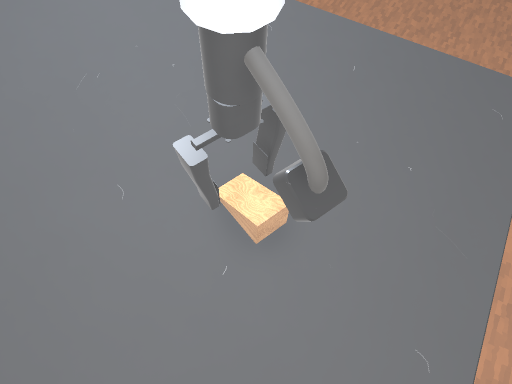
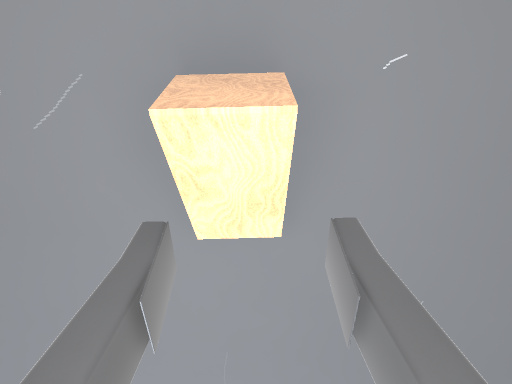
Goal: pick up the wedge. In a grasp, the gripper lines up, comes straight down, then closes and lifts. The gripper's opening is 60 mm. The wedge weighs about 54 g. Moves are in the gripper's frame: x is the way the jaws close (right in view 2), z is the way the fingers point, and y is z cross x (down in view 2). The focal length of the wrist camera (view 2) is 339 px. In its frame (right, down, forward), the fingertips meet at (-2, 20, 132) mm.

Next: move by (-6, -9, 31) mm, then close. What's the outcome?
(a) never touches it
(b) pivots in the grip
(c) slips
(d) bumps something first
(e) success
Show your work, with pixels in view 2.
Open fingertips: (168, 186) and (301, 183)
Their height above the table: 11 mm
Way in: clear.
The fingers overlap it by 17 mm from their tips.
Width at the pads: 43 mm
Once gripped, the pads press on it head-on.
Weight: about 54 g
Center of mass: (232, 155), 16 mm horizontally from the middle of where it's gripped
The pads can hold that.
Answer: e
